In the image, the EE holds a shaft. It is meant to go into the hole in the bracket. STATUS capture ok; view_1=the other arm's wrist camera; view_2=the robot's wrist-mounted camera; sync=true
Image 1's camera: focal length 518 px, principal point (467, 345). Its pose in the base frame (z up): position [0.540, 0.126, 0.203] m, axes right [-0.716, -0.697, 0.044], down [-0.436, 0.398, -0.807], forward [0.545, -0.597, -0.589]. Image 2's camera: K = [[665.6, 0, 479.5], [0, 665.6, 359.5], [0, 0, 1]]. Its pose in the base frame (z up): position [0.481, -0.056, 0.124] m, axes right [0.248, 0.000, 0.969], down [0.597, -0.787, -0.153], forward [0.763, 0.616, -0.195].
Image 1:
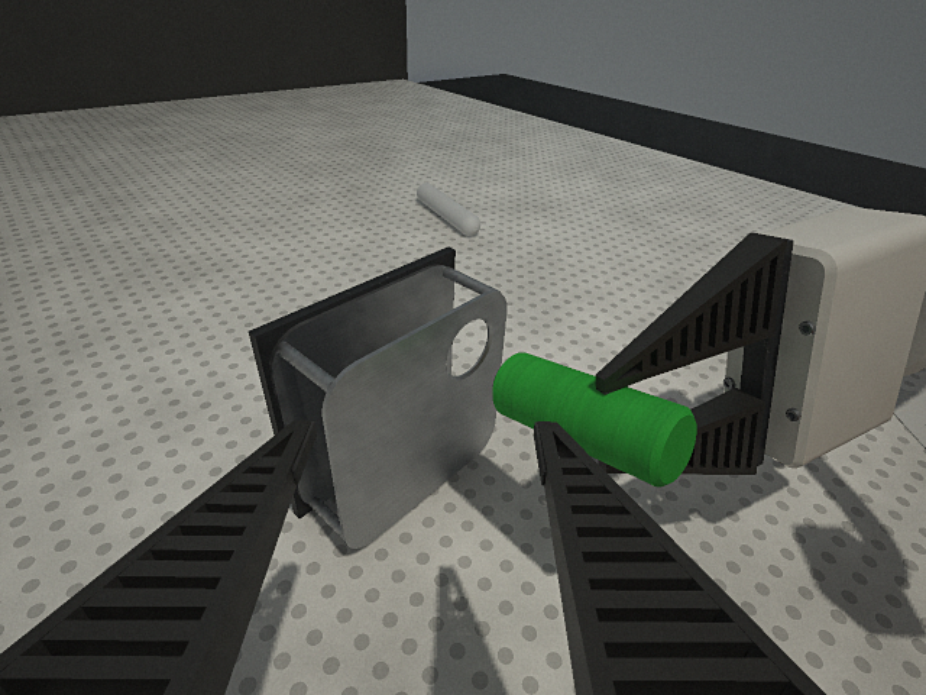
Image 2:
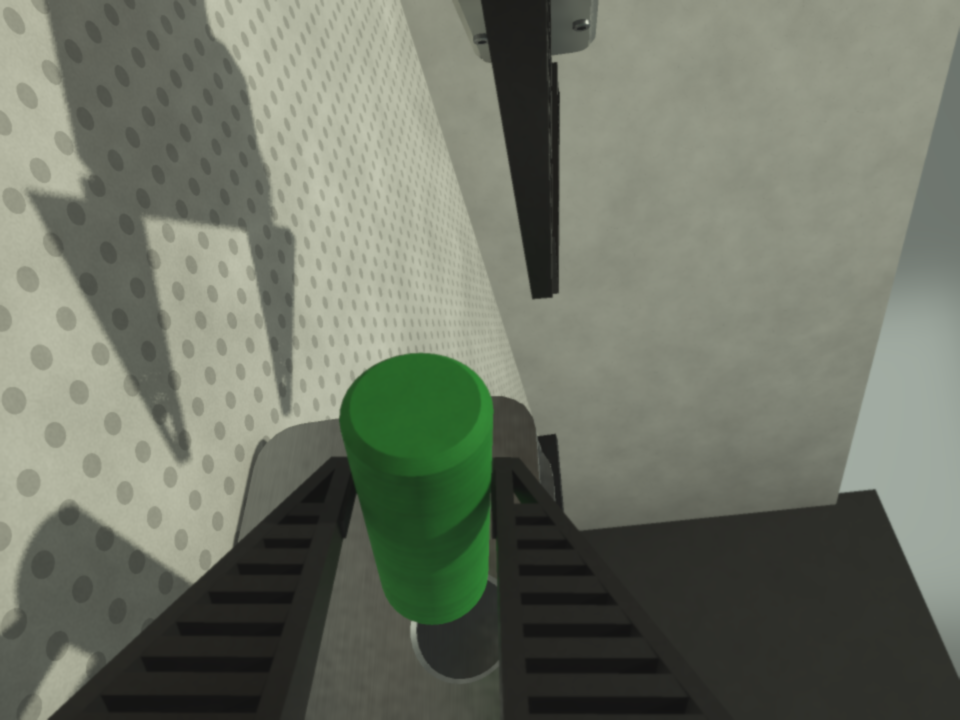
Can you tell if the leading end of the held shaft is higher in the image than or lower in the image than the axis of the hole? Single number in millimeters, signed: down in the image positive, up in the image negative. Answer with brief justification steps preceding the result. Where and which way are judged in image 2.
Tip at (435, 573), hole at (462, 623)
Gap along the axis ≈ 26.0 mm
Pushed straight in, it lands at (464, 604)
Its miss has a component of 18.9 px up in the image
Scale that way ≈ 3.88 px/mm
Offset = 18.9 / 3.88 = 4.9 mm
So: -4.9
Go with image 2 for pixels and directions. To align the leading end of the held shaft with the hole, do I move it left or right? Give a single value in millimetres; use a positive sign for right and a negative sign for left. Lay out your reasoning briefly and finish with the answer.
Tip at (435, 573), hole at (462, 623)
Gap along the axis ≈ 26.0 mm
Pushed straight in, it lands at (464, 604)
Its miss has a component of 1.4 px right
Scale that way ≈ 3.63 px/mm
Offset = 1.4 / 3.63 = 0.4 mm
So: -0.4
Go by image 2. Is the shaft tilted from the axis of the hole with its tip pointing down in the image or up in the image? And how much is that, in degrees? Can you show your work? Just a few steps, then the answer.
Tip at (435, 573)
50 mm back along its center line: (422, 458)
If it were straight, that would be at (350, 484)
The difference has a component of 22.4 px up in the image
At about 5.06 px/mm, that's 22.4 / 5.06 = 4.4 mm
Its rear end leans asin(4.4 / 50) = 5° that way, so its tip points down in the image
So: 5° down
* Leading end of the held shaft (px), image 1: (512, 382)
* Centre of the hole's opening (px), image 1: (470, 349)
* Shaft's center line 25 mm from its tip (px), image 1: (564, 403)
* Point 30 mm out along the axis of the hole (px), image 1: (528, 382)
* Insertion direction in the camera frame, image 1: [-0.74, -0.42, 0.53]
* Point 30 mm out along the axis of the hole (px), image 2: (427, 589)
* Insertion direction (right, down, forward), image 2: [0.25, 0.57, 0.78]
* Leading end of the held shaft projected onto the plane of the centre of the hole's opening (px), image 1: (462, 353)
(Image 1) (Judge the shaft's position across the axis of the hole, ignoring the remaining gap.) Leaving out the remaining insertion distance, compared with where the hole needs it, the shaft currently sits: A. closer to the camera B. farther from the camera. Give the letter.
A
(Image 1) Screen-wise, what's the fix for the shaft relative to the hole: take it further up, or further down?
Take it further up on the screen.
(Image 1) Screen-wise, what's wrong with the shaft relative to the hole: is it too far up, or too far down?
It's too far down on the screen.
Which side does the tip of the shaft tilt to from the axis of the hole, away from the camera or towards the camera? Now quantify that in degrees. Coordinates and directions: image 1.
14° away
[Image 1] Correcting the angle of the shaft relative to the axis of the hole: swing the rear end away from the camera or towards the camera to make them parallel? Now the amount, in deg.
14° away
